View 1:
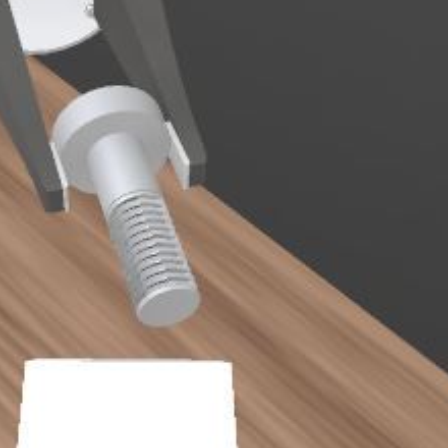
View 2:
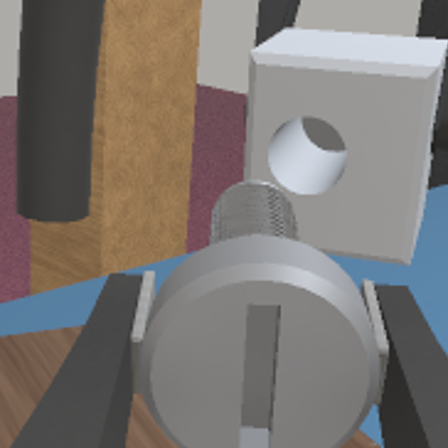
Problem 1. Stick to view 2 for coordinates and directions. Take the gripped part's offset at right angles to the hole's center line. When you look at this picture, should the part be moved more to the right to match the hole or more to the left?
right
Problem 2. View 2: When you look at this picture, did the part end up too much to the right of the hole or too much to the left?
left
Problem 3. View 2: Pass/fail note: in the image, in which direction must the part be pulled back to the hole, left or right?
Right
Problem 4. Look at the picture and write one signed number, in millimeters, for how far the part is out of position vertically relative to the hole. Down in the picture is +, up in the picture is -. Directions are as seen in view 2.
+4.5 mm
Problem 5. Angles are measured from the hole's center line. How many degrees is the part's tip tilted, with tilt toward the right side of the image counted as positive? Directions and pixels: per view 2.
-15°
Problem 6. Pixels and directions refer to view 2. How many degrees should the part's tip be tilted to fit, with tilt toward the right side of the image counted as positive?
15°
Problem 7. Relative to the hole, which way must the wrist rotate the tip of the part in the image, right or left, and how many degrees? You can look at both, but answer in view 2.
Right, 15 degrees
